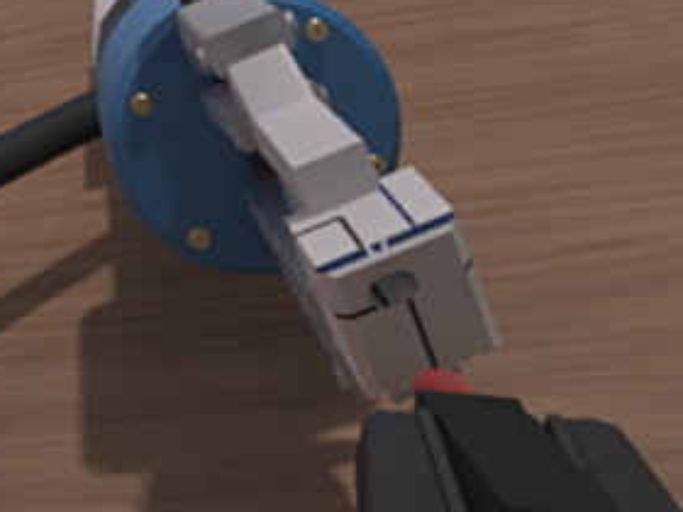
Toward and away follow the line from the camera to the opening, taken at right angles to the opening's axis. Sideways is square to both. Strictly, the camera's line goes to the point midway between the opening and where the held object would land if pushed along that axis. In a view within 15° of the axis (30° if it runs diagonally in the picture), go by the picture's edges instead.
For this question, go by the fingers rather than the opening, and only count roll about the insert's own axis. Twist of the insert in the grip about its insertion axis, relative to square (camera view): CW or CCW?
CW
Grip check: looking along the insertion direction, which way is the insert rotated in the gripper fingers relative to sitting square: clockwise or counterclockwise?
Clockwise
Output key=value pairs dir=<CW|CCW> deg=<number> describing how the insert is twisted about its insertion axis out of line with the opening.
dir=CW deg=30.0
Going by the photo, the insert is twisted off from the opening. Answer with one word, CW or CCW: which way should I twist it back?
CCW
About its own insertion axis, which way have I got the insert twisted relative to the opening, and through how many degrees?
Clockwise, through 30.0 degrees.
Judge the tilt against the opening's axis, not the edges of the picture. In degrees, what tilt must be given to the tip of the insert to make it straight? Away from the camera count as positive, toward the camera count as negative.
-6.5°
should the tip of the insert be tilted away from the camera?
no
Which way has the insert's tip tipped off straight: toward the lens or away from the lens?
Away from the lens, by 6.5°.
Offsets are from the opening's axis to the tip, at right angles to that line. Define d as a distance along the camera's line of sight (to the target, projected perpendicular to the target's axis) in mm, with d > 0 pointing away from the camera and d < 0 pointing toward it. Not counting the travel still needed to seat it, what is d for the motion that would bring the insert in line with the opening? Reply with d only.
-7.8
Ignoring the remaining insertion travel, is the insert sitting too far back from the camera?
Yes.
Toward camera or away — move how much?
7.8 mm toward the camera.
